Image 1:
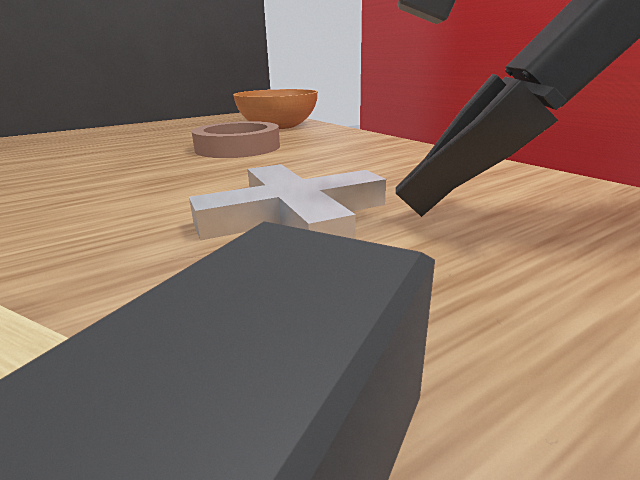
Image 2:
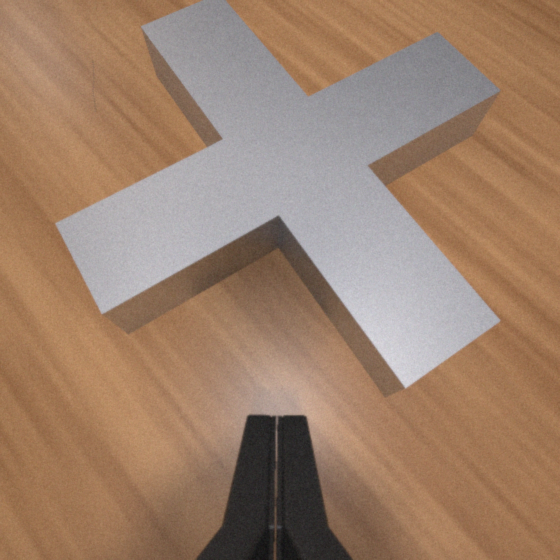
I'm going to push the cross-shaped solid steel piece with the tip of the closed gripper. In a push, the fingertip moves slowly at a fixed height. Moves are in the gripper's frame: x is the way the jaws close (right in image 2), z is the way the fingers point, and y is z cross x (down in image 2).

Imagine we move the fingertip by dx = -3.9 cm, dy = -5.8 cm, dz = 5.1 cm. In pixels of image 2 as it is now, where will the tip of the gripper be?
[144, 169]

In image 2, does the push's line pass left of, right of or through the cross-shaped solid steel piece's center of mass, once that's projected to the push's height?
Left of it

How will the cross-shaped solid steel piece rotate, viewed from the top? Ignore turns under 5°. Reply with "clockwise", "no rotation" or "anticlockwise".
clockwise
